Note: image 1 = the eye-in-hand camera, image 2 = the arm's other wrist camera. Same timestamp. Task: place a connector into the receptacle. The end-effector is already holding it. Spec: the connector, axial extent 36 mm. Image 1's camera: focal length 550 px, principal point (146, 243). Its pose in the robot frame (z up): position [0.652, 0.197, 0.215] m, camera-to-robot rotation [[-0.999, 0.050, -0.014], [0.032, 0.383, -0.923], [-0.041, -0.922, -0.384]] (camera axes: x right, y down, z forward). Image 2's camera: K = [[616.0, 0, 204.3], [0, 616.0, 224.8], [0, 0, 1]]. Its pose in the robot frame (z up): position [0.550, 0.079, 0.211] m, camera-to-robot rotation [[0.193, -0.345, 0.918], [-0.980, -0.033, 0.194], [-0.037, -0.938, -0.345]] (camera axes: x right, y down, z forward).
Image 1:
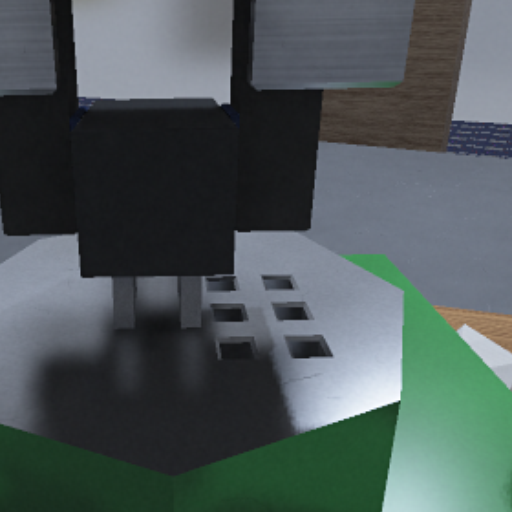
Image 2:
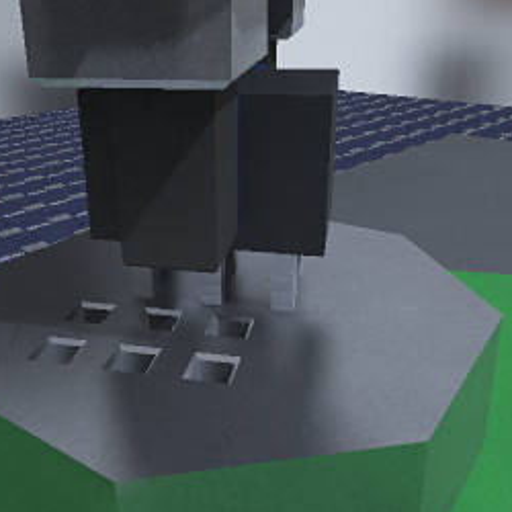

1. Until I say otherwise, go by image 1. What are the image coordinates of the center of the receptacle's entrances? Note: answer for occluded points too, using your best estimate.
(260, 311)
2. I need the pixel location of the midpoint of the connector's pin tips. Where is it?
(157, 293)
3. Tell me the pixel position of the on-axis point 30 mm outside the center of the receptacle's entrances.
(267, 156)
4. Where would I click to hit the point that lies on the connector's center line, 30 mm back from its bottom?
(154, 146)
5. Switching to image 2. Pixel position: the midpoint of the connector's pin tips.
(220, 283)
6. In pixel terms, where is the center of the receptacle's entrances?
(146, 337)
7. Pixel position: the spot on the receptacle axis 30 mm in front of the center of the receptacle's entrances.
(131, 147)
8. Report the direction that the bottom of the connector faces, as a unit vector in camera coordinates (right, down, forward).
[0.02, 0.93, 0.37]
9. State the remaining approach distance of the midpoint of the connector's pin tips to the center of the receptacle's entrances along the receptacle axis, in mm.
0.6 mm
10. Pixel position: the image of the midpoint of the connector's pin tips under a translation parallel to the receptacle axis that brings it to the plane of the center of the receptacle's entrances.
(220, 286)
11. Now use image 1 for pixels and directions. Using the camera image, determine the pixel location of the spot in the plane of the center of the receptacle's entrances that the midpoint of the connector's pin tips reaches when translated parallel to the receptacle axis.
(157, 295)
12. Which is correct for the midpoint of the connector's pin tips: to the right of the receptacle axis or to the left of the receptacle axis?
Left
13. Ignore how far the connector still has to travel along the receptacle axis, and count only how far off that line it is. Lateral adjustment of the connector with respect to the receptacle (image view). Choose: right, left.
Right
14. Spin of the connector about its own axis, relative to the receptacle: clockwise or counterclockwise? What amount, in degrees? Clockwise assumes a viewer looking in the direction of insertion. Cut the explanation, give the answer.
Counterclockwise, 1 degree
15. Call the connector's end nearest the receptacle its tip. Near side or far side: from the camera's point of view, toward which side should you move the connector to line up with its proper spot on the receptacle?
Near side
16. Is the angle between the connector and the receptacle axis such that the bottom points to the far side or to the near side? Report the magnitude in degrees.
Near side, 1 degree
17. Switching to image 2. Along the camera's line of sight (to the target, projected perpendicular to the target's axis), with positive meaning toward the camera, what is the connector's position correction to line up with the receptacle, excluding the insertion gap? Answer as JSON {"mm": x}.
{"mm": 16.5}
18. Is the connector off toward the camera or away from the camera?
away from the camera
